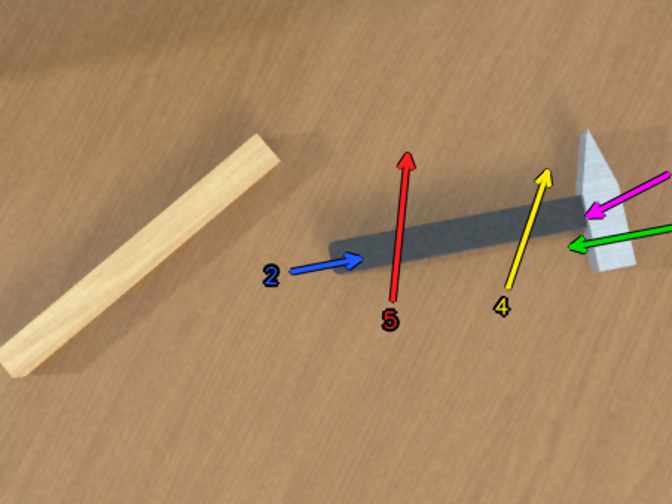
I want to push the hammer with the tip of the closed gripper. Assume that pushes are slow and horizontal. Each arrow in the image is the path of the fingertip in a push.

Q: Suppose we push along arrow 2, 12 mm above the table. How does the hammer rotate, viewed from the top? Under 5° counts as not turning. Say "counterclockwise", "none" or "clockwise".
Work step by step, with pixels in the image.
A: The push goes from (292, 271) to (359, 259).
In the image, it goes mostly right.
The center of mass is at (585, 215).
The push's line passes through the center of mass.
Pushing right, through the center of mass, slides it with almost no turn.
Answer: none
